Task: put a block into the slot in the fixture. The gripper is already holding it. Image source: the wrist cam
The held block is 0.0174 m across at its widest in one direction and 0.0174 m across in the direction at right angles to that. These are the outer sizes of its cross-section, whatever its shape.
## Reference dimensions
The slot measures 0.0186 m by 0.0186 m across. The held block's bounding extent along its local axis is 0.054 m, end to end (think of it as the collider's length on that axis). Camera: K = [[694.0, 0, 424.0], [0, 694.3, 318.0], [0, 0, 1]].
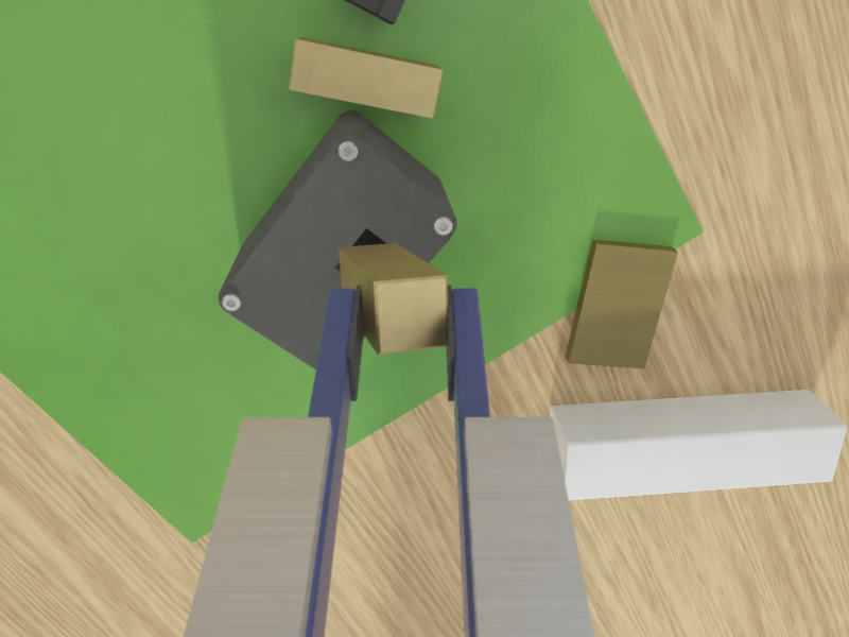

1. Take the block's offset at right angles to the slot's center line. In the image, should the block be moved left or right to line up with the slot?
Right

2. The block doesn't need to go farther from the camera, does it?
Yes, it does.

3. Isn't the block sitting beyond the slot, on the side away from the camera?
No

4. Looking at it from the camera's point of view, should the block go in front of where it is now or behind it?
behind

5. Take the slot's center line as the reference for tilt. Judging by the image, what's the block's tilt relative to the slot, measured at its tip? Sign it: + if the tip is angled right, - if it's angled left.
-11°

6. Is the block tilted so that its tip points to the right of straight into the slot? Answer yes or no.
no

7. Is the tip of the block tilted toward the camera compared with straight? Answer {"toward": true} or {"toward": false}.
{"toward": false}
